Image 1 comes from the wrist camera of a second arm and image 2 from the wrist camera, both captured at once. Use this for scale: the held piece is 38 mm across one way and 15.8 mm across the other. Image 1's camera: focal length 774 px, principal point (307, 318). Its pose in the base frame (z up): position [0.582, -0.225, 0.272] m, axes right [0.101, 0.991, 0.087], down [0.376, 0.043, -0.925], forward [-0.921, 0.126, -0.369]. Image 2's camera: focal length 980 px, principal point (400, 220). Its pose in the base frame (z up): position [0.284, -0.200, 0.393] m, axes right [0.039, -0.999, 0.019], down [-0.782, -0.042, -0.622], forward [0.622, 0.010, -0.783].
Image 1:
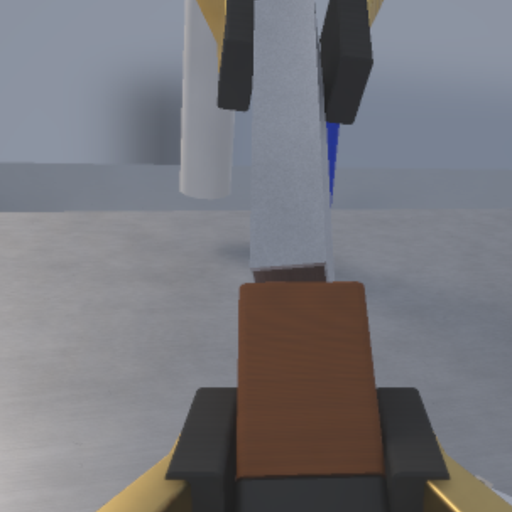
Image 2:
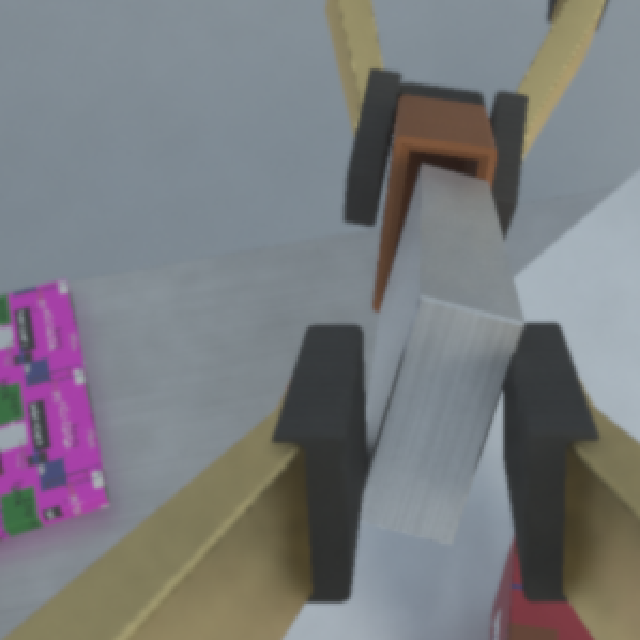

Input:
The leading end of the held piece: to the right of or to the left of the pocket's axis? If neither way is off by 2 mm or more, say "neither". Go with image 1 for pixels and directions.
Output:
neither
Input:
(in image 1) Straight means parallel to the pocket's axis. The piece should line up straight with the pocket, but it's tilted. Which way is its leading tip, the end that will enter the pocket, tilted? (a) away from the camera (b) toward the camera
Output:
a
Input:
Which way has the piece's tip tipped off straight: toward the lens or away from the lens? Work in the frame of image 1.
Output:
Away from the lens, by 5°.
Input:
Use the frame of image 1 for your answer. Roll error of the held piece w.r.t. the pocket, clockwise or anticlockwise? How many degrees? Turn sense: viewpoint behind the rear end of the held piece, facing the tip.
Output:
8° clockwise
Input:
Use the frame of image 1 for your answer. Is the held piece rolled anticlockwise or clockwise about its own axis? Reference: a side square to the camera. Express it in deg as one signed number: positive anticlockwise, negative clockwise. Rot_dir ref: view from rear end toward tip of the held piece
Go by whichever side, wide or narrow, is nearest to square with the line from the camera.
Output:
-6
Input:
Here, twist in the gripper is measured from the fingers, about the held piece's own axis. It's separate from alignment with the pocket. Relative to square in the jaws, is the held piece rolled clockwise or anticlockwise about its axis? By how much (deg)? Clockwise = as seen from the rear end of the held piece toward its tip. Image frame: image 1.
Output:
17° clockwise
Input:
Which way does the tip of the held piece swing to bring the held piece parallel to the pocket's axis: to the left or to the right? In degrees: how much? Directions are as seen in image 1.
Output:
1° right
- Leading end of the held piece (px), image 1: (297, 316)
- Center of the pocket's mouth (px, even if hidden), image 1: (299, 349)
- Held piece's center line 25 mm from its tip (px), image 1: (296, 229)
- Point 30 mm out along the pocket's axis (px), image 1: (294, 248)
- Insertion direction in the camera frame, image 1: [0.04, 0.80, -0.60]
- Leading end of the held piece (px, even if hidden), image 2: (432, 248)
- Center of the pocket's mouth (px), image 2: (432, 233)
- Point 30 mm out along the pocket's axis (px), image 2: (433, 285)
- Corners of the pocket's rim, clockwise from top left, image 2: (408, 152), (479, 162), (454, 310), (387, 301)
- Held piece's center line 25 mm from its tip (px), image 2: (433, 283)
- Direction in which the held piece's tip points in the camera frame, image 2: [0.03, -0.27, 0.96]
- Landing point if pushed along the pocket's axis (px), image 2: (432, 233)
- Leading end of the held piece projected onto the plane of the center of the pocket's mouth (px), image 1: (299, 349)
